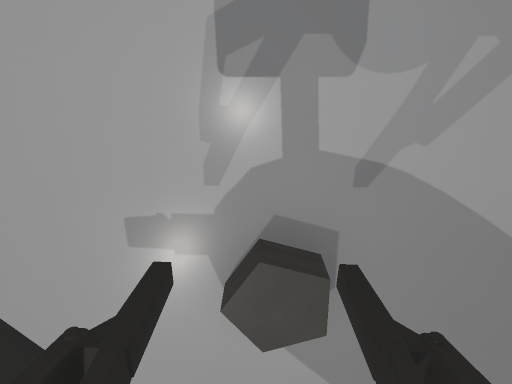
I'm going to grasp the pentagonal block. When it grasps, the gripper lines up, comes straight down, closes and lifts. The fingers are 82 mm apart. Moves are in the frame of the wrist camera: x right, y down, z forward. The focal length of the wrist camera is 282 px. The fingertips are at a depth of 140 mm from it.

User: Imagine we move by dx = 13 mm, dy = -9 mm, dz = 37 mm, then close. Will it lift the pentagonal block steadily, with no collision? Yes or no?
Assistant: No
